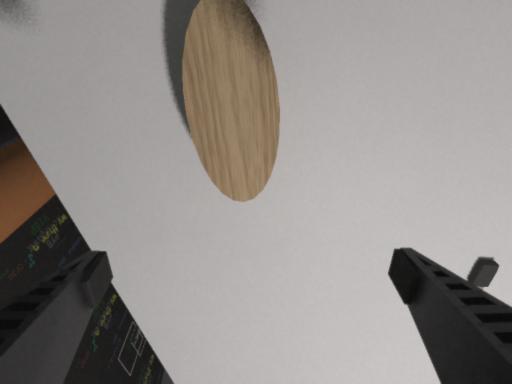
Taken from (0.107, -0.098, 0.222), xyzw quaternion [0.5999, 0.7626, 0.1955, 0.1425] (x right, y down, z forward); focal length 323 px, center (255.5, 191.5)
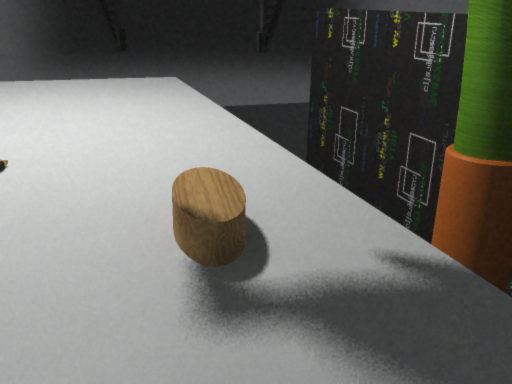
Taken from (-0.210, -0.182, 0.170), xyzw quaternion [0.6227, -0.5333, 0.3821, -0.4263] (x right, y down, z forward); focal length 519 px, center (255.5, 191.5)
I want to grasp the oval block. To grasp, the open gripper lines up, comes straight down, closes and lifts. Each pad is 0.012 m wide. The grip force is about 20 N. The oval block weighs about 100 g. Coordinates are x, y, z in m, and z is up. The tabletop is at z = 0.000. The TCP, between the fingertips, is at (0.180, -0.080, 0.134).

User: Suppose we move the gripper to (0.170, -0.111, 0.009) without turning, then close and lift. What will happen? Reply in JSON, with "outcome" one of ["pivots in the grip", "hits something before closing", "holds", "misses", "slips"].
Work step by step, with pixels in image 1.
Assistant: Open fingertips: (133, 119) and (281, 118)
Their height above the table: 0.009 m
Way in: clear.
The fingers overlap it by 0.023 m from their tips.
Width at the pads: 0.053 m
Once gripped, the pads press on it head-on.
Weight: about 100 g
Center of mass: (234, 105), 0.011 m horizontally from the middle of where it's gripped
The pads can hold that.
Answer: {"outcome": "holds"}
